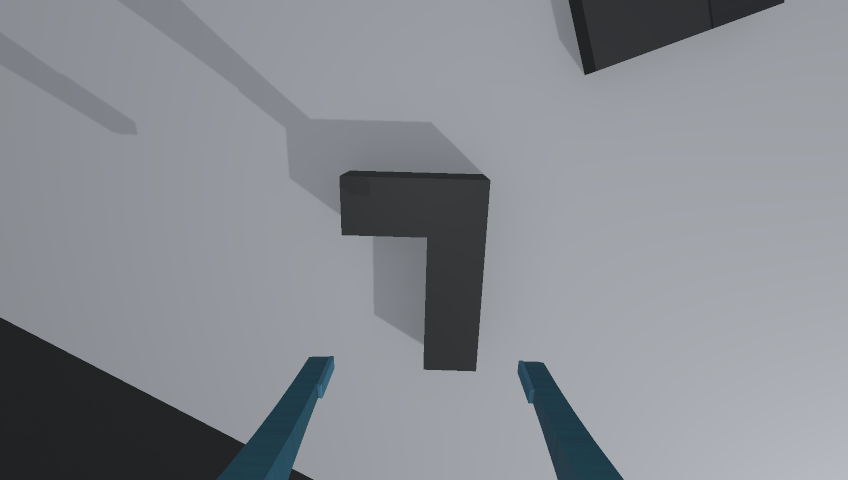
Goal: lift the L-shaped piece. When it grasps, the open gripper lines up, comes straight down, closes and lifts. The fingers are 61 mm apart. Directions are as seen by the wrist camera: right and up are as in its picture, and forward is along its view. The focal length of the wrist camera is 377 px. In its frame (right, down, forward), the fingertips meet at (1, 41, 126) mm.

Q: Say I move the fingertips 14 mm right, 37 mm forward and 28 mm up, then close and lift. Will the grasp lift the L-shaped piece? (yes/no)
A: no

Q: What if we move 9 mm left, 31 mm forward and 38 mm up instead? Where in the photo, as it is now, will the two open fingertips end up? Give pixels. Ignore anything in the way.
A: (330, 246) and (477, 248)

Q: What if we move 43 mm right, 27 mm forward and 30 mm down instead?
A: (456, 414) and (607, 418)
